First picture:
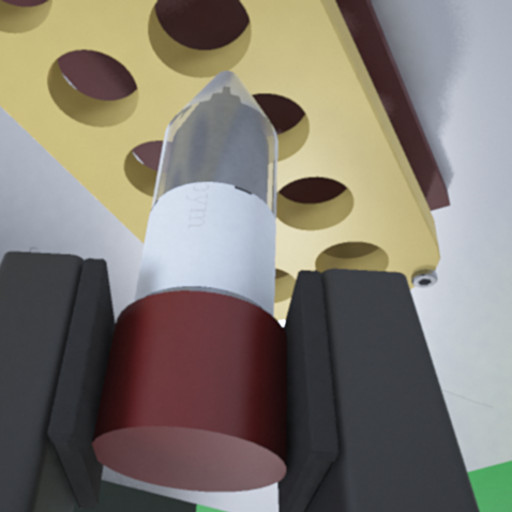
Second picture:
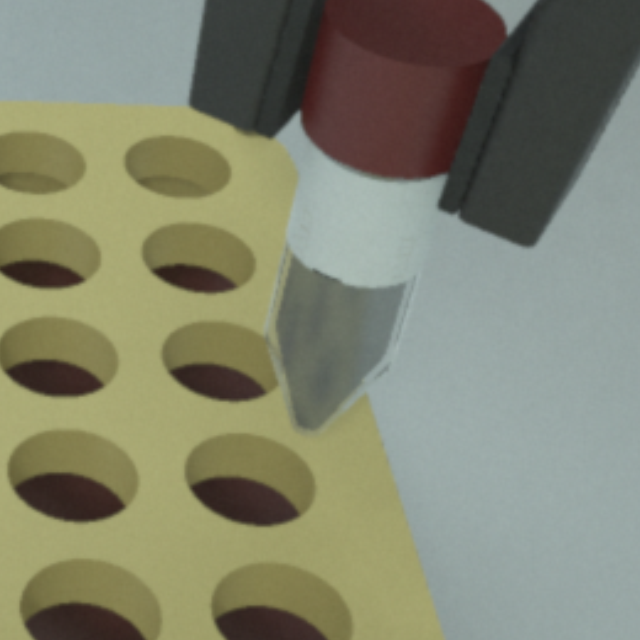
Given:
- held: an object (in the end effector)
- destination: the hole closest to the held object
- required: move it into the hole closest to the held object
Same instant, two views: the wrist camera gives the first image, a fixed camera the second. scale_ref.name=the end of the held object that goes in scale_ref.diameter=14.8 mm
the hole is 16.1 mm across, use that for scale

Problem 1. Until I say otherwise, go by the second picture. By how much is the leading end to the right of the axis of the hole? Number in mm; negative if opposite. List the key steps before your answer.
Leading end at (307, 426), hole at (250, 478)
Gap along the axis ≈ 11.5 mm
Pushed straight in, it lands at (288, 495)
Its miss has a component of 41.7 px to the right
Scale that way ≈ 8.41 px/mm
Offset = 41.7 / 8.41 = 5.0 mm
So: 5.0
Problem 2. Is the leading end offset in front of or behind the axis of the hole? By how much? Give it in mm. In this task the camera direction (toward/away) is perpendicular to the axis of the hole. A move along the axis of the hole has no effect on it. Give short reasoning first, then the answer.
The second picture: leading end at (307, 426), hole at (250, 478)
The first picture: leading end at (227, 82), hole at (199, 33)
Let g be the gap along the axis, d the offset away from the second picture's camera, and s the offset to the right in the second picture
s ≈ 4.9 mm
In the second picture it looks 7.6 mm out along the axis: 0.73 g + 0.69 d - 0.01 s = 7.6
In the first picture it looks 5.7 mm out along the axis: 0.54 g - 0.79 d - 0.29 s = 5.7
Solving: g = 11.5 mm, d = -1.1 mm
So: In front, 1.1 mm
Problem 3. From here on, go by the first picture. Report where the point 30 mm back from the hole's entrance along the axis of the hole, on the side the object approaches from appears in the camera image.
(177, 172)
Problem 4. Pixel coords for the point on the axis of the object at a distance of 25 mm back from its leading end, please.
(213, 214)
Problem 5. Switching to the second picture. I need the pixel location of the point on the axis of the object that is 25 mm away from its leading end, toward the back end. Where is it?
(351, 258)
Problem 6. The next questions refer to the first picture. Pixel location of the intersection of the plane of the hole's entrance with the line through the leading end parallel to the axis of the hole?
(232, 34)
